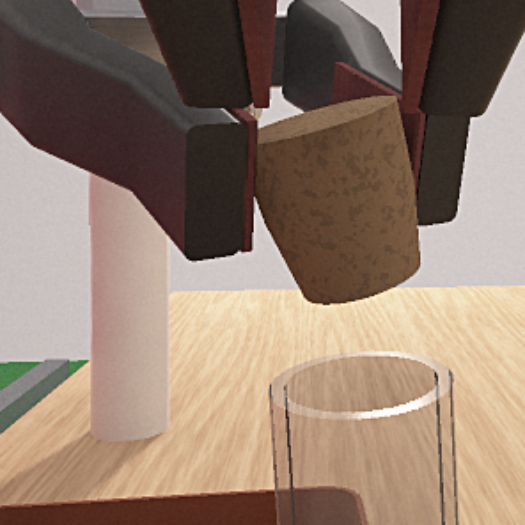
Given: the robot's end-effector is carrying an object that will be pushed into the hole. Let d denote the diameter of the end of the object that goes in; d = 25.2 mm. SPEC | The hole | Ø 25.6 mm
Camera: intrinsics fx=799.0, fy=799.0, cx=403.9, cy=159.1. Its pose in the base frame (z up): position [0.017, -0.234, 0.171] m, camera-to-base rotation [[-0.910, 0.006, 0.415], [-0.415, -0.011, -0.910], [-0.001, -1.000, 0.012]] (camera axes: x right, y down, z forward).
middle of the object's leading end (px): (362, 277)
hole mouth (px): (361, 381)
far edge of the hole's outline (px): (360, 355)
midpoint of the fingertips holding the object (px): (338, 179)
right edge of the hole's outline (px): (437, 375)
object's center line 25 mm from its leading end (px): (320, 134)
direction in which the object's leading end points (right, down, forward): [0.26, 0.95, 0.20]
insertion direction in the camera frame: [0.05, 0.99, 0.09]
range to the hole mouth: 13.8 cm
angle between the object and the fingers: 73°
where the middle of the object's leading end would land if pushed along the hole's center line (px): (367, 377)
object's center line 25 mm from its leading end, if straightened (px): (354, 127)

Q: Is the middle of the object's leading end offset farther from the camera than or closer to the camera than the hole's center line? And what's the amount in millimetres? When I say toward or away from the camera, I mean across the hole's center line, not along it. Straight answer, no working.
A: farther, 1.6 mm

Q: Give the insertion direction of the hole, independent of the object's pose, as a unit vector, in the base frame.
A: [0.00, -0.11, -0.99]

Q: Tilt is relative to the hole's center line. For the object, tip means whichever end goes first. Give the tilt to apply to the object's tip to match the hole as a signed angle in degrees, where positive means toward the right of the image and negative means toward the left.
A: -13°

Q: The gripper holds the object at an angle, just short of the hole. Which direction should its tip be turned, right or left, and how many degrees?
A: Left, 13 degrees

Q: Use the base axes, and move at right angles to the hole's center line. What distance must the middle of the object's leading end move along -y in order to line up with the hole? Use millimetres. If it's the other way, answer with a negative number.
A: -1.9

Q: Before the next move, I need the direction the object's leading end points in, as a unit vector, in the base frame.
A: [-0.14, -0.30, -0.94]

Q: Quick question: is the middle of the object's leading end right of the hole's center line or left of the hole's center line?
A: right

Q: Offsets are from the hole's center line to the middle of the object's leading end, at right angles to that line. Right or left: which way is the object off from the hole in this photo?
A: It's off to the right.

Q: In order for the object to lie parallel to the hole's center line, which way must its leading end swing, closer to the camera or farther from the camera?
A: closer
